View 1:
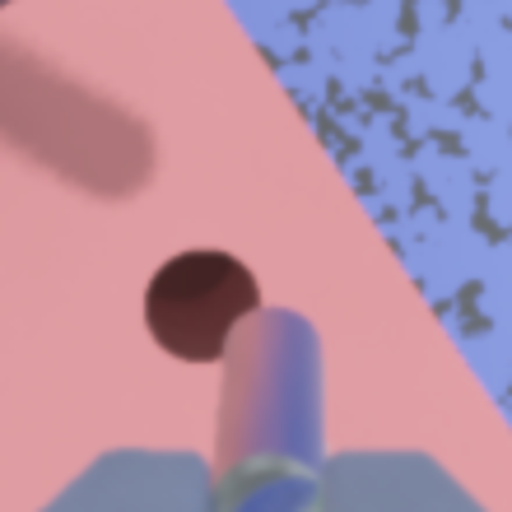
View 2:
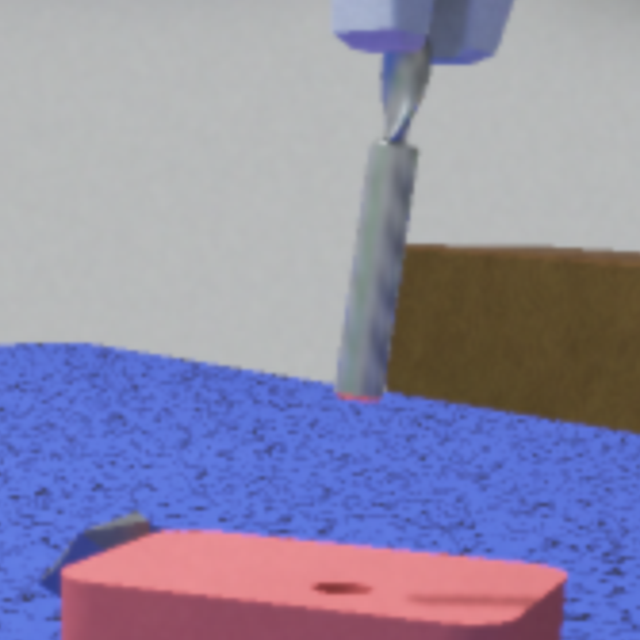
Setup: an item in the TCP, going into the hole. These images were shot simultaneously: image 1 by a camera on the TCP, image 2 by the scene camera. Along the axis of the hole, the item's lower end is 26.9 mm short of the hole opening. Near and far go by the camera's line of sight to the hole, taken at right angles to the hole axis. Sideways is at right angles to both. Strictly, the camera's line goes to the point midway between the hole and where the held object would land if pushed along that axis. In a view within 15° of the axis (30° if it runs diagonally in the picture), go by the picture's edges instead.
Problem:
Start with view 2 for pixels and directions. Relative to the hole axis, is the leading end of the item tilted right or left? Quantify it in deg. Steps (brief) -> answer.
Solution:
Leading end at [357, 400]
30 mm back along its center line: [391, 170]
If it were straight, that would be at [369, 167]
The difference has a component of 22.3 px right
At about 7.69 px/mm, that's 22.3 / 7.69 = 2.9 mm
Its back end leans asin(2.9 / 30) = 6° that way, so its leading end points left
Answer: left, 6°
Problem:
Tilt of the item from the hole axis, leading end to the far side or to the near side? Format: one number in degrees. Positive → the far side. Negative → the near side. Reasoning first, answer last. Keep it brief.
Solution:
If it were straight, the item would be seen about 84° from end-on
It's seen about 88° from end-on
Its back end leans 88 - 84 = 4° to the far side, so its leading end points to the near side
Answer: -4
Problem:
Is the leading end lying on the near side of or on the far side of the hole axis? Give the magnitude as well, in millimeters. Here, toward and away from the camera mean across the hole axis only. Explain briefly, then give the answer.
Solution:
View 2: leading end at [357, 400], hole at [342, 588]
View 1: leading end at [273, 352], hole at [202, 305]
Let g be the gap along the axis, d the offset away from view 2's camera, and s the offset to the right in view 2
s ≈ 0.7 mm
In view 2 it looks 25.5 mm out along the axis: 0.98 g + 0.2 d = 25.5
In view 1 it looks 3.2 mm across the axis (right is positive): -0.85 d - 0.52 s = 3.2
Solving: g = 26.9 mm, d = -4.2 mm
Answer: near side, 4.2 mm
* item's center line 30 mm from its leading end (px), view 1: [269, 496]
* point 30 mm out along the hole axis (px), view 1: [246, 423]
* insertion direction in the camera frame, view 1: [-0.12, -0.19, 0.97]
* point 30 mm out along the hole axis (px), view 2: [353, 373]
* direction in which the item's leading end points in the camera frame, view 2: [-0.13, 0.96, 0.23]
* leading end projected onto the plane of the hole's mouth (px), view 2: [347, 595]
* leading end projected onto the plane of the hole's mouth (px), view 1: [231, 254]
